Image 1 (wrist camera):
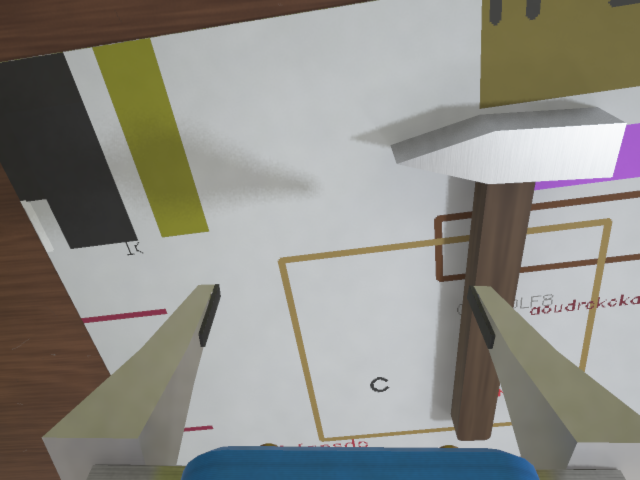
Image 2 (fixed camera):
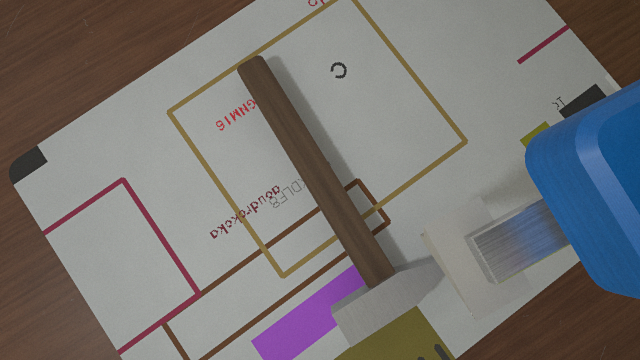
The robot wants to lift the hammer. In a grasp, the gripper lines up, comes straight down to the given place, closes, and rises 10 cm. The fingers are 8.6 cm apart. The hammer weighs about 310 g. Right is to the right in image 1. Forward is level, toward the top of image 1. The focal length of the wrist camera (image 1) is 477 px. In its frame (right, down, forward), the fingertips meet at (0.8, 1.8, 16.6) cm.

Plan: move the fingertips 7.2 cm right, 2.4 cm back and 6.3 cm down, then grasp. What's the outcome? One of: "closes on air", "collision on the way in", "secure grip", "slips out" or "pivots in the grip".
secure grip
